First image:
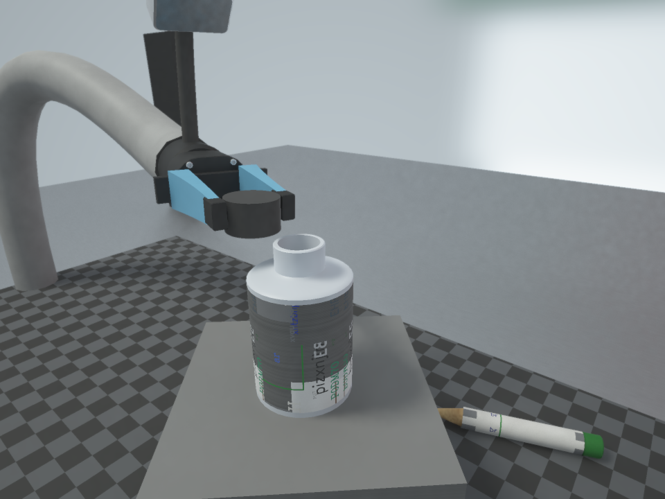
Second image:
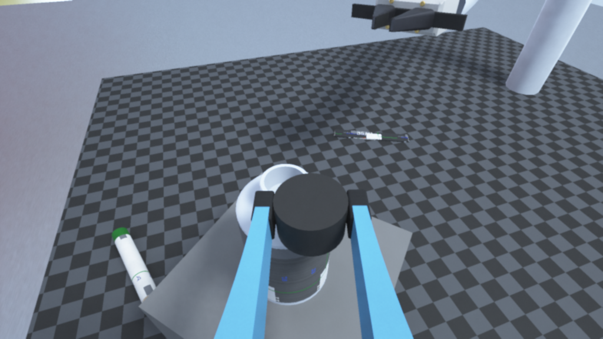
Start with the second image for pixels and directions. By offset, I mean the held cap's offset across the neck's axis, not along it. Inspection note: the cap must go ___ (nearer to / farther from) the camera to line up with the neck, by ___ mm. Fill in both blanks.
Farther from, 34.8 mm
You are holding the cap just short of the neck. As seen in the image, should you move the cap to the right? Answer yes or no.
No
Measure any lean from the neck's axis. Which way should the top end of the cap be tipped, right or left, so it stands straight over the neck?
It should be tipped right.
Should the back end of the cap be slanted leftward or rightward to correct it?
It should be slanted rightward.
